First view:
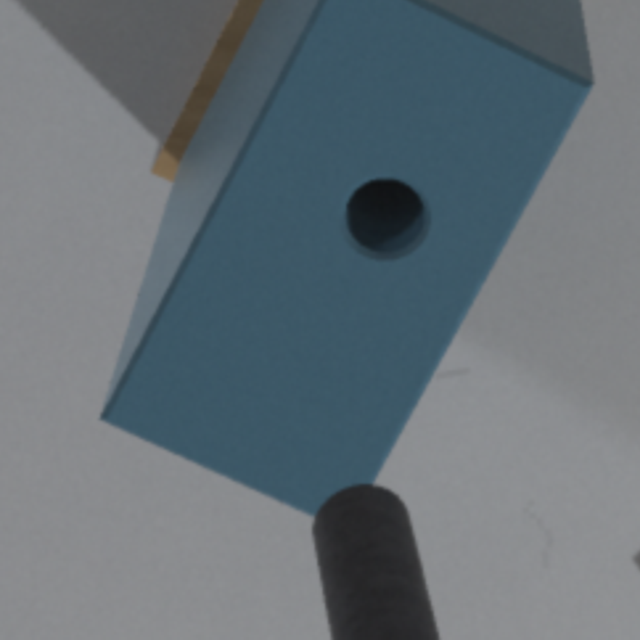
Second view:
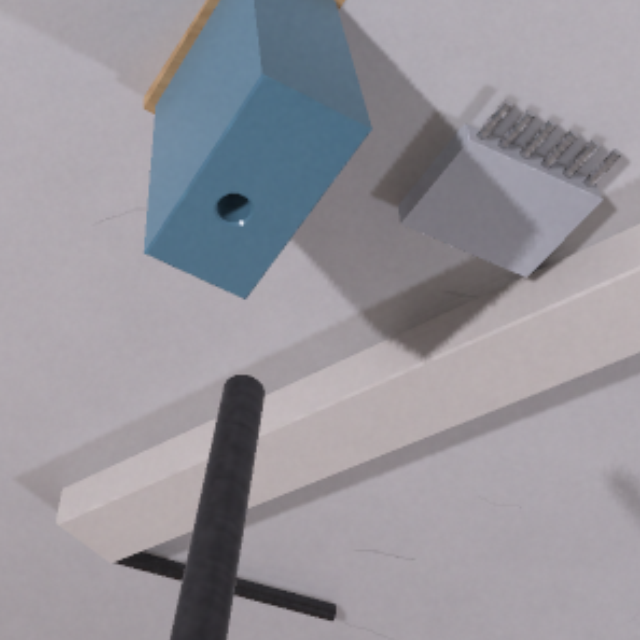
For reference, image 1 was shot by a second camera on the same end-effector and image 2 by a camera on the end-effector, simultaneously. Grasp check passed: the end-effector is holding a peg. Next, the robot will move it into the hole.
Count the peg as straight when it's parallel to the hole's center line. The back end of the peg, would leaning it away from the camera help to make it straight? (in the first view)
No
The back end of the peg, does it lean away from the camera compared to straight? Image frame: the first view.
Yes
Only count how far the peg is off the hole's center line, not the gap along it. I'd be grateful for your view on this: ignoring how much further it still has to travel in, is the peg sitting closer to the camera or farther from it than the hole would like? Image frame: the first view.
farther
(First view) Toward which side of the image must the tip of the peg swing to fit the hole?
Right
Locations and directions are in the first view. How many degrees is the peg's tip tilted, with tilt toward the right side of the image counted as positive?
-9°
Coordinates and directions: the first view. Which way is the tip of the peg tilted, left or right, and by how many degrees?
Left, 9 degrees
